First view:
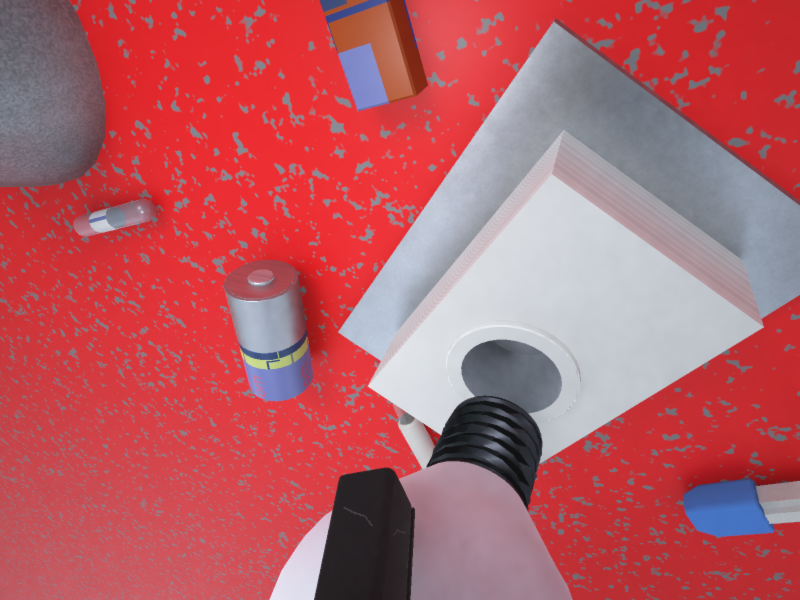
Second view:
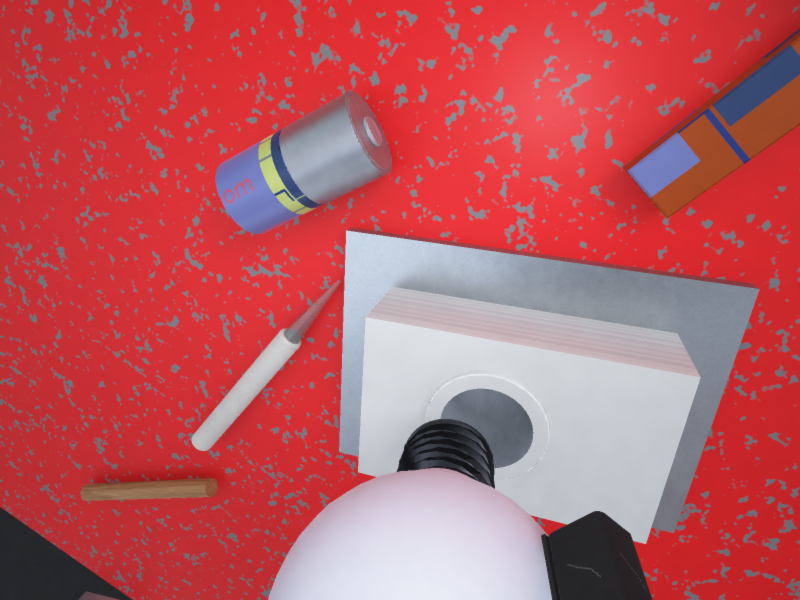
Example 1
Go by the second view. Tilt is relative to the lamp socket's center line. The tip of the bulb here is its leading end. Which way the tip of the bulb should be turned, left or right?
It should be turned to the right.
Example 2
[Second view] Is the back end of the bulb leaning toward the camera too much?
Yes
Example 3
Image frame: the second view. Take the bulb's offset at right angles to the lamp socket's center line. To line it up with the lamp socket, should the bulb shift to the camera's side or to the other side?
the camera's side
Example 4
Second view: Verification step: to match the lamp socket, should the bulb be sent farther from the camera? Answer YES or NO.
NO
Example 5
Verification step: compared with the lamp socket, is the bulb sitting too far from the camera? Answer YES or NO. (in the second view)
YES
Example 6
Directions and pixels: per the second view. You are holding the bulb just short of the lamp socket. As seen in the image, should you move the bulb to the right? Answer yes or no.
Yes
